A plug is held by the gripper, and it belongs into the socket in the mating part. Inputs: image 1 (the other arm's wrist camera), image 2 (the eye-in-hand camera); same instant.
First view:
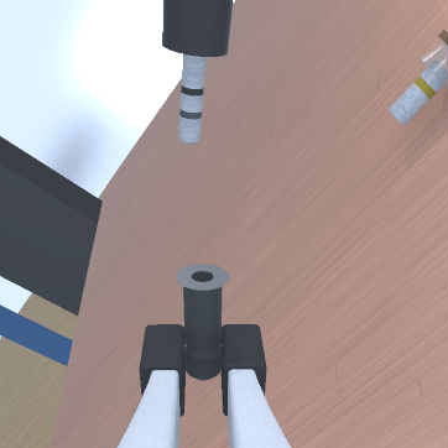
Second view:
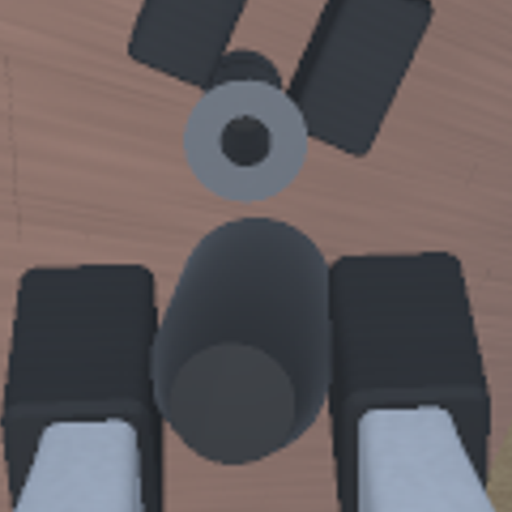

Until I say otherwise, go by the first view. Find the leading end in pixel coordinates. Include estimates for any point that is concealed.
(188, 141)
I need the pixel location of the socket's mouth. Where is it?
(202, 276)
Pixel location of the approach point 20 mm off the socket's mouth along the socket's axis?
(201, 171)
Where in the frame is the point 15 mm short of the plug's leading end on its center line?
(195, 40)
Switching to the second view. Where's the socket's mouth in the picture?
(245, 141)
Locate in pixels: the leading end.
(265, 252)
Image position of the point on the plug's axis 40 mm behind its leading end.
(234, 395)
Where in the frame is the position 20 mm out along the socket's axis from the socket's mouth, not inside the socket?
(249, 200)
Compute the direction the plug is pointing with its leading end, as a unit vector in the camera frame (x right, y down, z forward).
[0.01, -0.27, 0.96]
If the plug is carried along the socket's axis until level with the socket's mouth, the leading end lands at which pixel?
(258, 174)
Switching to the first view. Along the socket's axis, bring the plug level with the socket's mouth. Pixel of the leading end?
(191, 271)
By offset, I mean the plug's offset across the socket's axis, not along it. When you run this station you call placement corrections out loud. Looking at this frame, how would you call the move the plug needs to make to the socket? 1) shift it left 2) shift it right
2
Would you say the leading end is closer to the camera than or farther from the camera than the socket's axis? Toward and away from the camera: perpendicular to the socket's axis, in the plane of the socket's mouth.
farther
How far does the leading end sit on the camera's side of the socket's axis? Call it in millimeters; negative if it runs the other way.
-2
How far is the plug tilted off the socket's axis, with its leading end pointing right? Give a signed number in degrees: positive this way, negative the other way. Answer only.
-5.3
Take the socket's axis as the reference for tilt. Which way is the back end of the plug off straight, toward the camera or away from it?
Toward the camera, by 3.1°.
